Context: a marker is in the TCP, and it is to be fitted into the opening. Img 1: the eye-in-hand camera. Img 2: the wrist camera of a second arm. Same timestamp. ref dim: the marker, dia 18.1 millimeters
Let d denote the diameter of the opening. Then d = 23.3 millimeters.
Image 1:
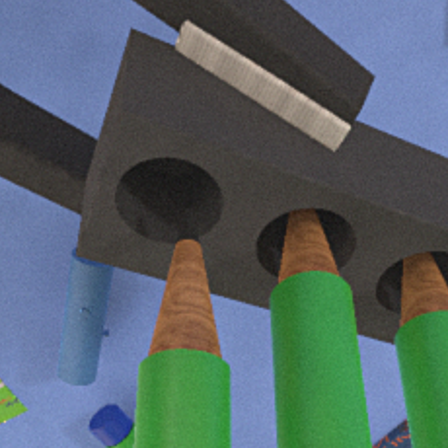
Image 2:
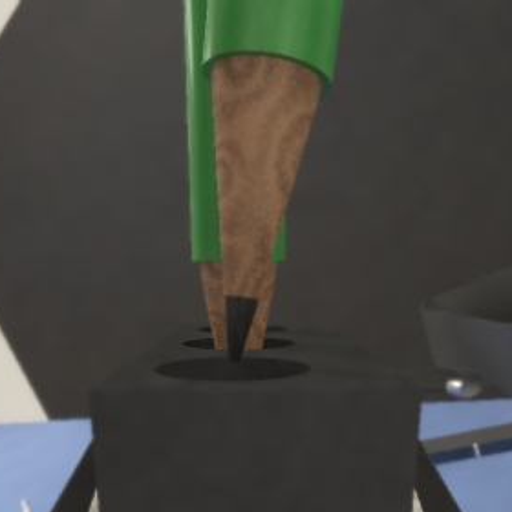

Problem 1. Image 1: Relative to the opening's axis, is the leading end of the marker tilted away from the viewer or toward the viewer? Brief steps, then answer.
Leading end at [189, 210]
50 mm back along its center line: [183, 422]
If it were straight, that would be at [183, 405]
The difference has a component of 18.6 px away from the viewer
At about 2.82 px/mm, that's 18.6 / 2.82 = 6.6 mm
Its rear end leans asin(6.6 / 50) = 8° that way, so its leading end points toward the viewer
Answer: toward
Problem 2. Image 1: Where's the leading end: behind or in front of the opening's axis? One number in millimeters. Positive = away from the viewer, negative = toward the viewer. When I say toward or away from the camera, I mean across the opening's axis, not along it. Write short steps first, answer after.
Image 1: leading end at [189, 210], opening at [169, 203]
Image 2: leading end at [234, 361], opening at [232, 367]
Let g be the gap along the axis, d the offset away from image 1's camera, and s the offset to the right in image 1
s ≈ 4.2 mm
In image 1 it looks 1.2 mm out along the axis: 0.66 g + 0.75 d - 0.02 s = 1.2
In image 2 it looks 0.9 mm out along the axis: 0.99 g + 0.04 d + 0.14 s = 0.9
Solving: g = 0.3 mm, d = 1.5 mm
Answer: 1.5
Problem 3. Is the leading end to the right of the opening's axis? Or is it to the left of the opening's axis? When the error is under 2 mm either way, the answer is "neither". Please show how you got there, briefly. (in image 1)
Leading end at [189, 210], opening at [169, 203]
Gap along the axis ≈ 0.3 mm
Pushed straight in, it lands at [189, 209]
Its miss has a component of 19.7 px to the right
Scale that way ≈ 4.64 px/mm
Offset = 19.7 / 4.64 = 4.2 mm
Answer: right
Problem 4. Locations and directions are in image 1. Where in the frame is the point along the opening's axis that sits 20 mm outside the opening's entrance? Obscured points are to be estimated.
[166, 272]
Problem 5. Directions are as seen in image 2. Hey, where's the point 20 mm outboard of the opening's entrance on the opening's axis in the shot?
[231, 223]
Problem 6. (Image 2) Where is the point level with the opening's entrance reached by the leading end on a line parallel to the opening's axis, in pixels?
[234, 363]
